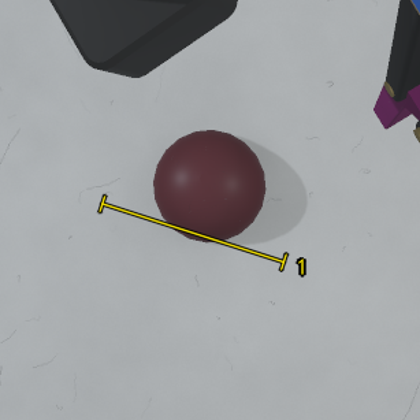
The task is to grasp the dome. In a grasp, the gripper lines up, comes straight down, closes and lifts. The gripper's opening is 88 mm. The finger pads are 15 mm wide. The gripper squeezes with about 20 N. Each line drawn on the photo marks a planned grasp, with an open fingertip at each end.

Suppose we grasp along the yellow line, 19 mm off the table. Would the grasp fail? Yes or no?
Yes
